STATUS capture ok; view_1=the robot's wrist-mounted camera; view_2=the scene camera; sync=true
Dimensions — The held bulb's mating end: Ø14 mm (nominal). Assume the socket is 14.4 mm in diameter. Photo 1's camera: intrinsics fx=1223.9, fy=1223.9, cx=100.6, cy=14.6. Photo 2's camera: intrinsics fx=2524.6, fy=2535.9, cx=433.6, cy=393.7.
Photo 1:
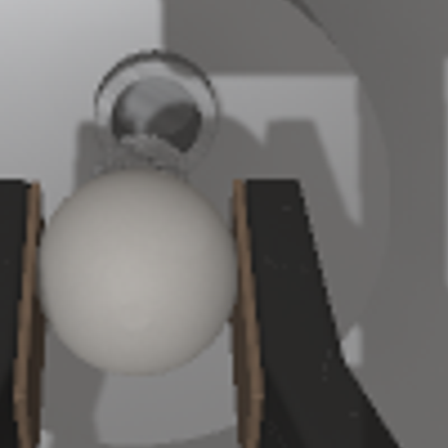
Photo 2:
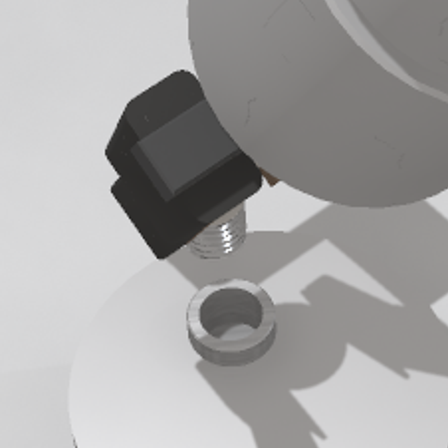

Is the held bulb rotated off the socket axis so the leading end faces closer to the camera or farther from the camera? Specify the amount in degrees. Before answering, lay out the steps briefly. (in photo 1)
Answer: If it were straight, the held bulb would be seen about 19° from end-on
It's seen about 20° from end-on
Its tail end leans 20 - 19 = 1° farther from the camera, so its leading end points closer to the camera
Final answer: Closer, 1 deg
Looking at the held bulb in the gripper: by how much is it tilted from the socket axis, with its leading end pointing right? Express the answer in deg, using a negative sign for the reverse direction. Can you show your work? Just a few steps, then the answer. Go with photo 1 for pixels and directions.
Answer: Leading end at (141, 182)
30 mm back along its center line: (136, 275)
If it were straight, that would be at (143, 273)
The difference has a component of 7.1 px left
At about 9.08 px/mm, that's 7.1 / 9.08 = 0.8 mm
Its tail end leans asin(0.8 / 30) = 2° that way, so its leading end points right
Final answer: 2
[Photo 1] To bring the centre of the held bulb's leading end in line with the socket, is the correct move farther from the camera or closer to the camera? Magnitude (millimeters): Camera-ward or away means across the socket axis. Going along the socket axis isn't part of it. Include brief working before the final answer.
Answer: Photo 1: leading end at (141, 182), socket at (155, 120)
Photo 2: leading end at (214, 236), socket at (231, 313)
Let g be the gap along the axis, d the offset away from photo 1's camera, and s the offset to the right in photo 1
s ≈ -2.4 mm
In photo 1 it looks 8.2 mm out along the axis: 0.28 g + 0.96 d + 0.02 s = 8.2
In photo 2 it looks 16.6 mm out along the axis: 0.57 g - 0.65 d + 0.5 s = 16.6
Solving: g = 30.8 mm, d = -0.4 mm
Final answer: Farther, 0.4 mm
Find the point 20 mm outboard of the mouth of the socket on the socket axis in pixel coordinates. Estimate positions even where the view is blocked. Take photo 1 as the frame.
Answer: (158, 160)
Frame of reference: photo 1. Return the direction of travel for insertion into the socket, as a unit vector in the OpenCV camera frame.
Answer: [0.03, -0.20, 0.98]
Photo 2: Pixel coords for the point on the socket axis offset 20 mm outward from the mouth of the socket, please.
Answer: (227, 261)
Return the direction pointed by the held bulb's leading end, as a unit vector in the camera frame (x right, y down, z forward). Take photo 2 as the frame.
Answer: [-0.01, 0.52, 0.85]
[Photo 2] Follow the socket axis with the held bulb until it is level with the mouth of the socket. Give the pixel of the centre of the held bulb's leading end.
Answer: (221, 318)
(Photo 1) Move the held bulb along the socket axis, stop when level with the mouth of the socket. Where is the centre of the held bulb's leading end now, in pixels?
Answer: (140, 118)
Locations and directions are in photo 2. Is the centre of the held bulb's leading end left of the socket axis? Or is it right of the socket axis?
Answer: Left
